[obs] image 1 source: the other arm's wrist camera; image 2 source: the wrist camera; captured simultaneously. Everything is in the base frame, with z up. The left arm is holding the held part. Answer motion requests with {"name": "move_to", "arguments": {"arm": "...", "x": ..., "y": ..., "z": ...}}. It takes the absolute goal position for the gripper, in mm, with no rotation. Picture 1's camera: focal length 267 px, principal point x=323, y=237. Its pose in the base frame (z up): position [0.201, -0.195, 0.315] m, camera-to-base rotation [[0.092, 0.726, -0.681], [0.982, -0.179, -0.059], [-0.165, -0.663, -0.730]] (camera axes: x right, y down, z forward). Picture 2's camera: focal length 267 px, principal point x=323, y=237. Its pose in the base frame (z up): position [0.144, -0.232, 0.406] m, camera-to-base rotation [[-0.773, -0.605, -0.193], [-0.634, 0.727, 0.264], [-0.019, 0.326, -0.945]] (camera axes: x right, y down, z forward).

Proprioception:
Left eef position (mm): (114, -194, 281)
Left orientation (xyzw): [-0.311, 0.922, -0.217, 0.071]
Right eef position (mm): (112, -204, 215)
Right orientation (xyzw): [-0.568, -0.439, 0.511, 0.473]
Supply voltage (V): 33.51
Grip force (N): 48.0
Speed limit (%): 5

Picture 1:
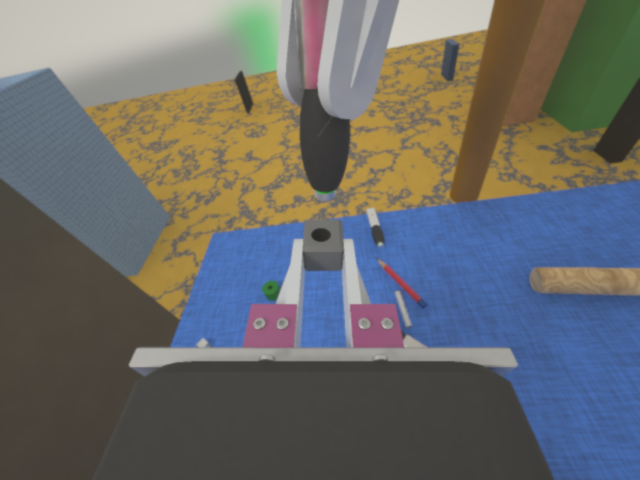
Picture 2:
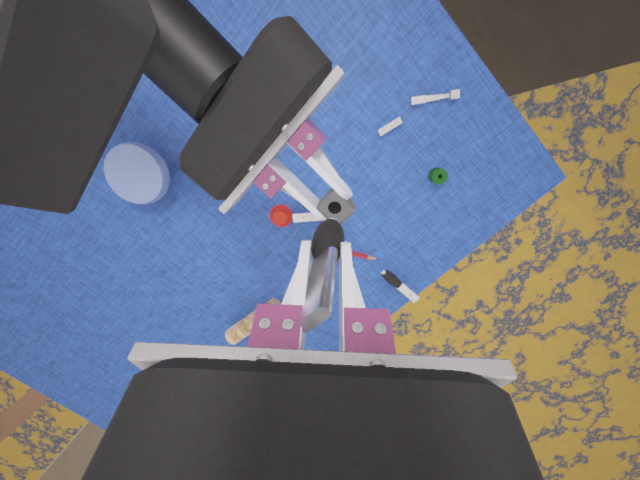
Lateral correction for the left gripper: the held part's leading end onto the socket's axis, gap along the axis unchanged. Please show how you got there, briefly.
Now at (114, -194, 281)
Move by (2, -2, 0)
x: 114 + 2 = 116
y: -194 - 2 = -196
z: 281 + 0 = 281
Final answer: {"name": "move_to", "arguments": {"arm": "left", "x": 116, "y": -196, "z": 281}}

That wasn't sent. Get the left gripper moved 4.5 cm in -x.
{"name": "move_to", "arguments": {"arm": "left", "x": 69, "y": -194, "z": 281}}
